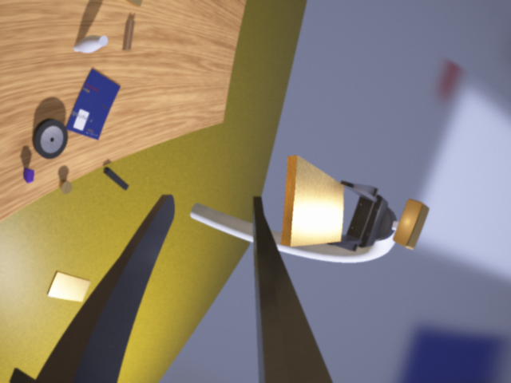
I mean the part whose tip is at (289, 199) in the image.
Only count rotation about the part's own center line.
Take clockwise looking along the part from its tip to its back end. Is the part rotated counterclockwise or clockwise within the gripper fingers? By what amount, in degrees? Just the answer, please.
17.8° counterclockwise

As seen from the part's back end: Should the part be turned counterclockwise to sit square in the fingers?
Yes

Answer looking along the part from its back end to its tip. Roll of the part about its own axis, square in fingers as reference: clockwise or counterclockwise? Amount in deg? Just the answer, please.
17.8° clockwise

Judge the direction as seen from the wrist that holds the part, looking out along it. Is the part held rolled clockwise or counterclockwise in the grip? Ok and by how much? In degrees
17.8° clockwise
